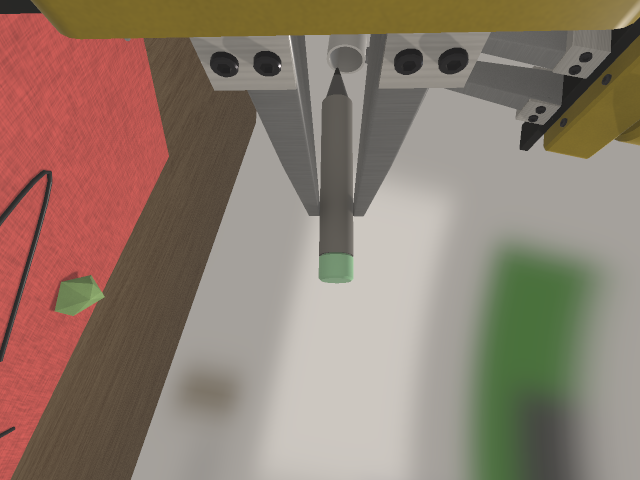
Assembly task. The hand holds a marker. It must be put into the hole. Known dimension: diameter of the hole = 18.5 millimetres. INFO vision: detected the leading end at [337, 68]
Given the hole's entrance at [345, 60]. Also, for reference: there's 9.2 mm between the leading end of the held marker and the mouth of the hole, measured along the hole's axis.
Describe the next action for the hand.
Tilt the marker's back end 5° to the left, pivoting on its leading end. Shift the marker 4 mm to the right and 3 mm away from the viewer. Then guide it straight in.

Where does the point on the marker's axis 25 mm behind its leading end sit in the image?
[337, 109]

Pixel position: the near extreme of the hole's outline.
[347, 46]

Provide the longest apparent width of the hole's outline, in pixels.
33 px

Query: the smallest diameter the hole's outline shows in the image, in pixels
25 px

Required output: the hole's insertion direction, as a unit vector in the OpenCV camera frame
[0.11, -0.95, 0.30]

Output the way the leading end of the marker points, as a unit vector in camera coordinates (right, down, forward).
[0.02, -0.96, 0.28]

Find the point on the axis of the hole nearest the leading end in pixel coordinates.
[344, 73]

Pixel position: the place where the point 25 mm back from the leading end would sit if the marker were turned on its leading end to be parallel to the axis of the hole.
[332, 108]

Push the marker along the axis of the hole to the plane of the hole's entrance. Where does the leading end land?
[338, 55]
